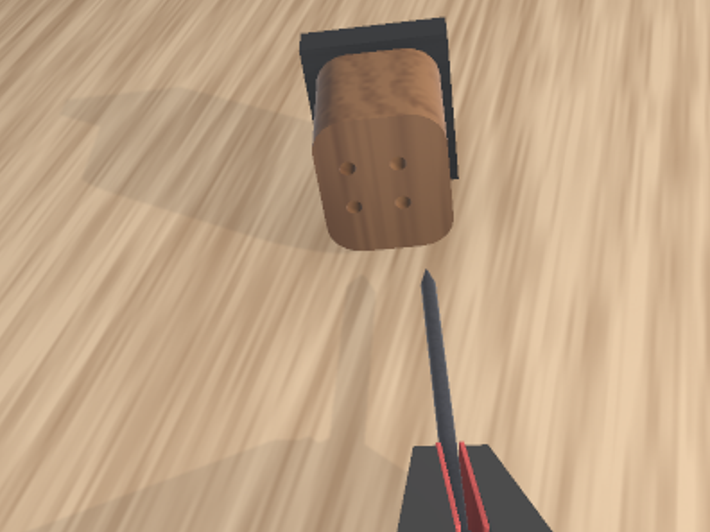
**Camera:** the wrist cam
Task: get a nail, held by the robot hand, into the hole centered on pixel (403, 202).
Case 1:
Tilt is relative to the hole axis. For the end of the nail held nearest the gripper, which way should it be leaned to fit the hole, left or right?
left

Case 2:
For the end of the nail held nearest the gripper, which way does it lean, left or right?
right

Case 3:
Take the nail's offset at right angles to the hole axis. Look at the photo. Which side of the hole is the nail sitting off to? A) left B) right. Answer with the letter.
B

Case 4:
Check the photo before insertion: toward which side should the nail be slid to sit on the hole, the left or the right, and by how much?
The left, 4 mm

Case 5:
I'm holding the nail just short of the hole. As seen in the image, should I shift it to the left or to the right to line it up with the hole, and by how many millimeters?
To the left, 4 mm

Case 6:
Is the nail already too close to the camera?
No

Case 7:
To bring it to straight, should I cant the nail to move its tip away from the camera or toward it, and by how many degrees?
Tip toward the camera, 3.1°

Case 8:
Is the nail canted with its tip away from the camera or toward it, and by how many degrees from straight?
Tip away from the camera, 3.1°

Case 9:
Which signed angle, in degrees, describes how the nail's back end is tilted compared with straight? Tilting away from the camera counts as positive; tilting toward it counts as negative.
-3.1°
